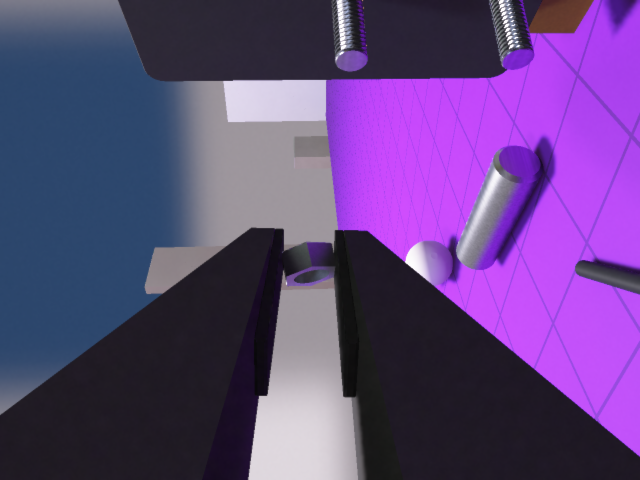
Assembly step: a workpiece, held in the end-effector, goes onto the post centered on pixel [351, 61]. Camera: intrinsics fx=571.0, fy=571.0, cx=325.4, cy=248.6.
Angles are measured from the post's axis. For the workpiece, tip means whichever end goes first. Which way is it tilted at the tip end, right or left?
left

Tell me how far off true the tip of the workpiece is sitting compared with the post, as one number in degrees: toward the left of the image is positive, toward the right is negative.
10°

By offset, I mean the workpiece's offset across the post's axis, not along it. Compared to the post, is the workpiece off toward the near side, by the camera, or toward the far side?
Toward the far side, 20 mm.

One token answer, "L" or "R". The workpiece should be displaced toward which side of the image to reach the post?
R

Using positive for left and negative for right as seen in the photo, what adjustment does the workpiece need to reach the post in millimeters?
-10 mm

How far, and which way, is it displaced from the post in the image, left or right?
10 mm left
